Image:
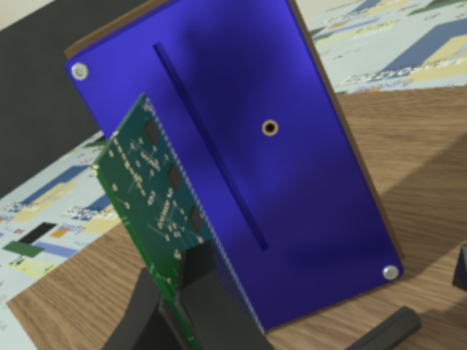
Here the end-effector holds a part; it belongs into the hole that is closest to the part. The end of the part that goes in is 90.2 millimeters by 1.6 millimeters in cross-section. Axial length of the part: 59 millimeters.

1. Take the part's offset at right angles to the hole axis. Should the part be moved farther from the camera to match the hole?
No

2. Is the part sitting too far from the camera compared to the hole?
Yes

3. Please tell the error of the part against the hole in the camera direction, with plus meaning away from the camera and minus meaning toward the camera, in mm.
+4.5 mm

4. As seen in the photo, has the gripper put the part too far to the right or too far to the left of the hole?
It has put it too far to the right.

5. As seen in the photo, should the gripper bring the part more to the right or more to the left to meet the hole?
It should bring it more to the left.

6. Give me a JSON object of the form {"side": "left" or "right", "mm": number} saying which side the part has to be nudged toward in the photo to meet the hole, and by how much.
{"side": "left", "mm": 0.8}

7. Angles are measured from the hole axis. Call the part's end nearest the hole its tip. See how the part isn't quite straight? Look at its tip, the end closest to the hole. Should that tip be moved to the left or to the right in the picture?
Left

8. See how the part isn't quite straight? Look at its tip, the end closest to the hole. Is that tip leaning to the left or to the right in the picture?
Right

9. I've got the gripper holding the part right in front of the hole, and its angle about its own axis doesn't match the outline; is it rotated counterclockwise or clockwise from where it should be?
It's rotated 3° clockwise from where it should be.

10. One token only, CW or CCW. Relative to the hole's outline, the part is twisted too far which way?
CW

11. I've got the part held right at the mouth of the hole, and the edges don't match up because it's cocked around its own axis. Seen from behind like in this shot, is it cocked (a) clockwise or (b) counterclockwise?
a
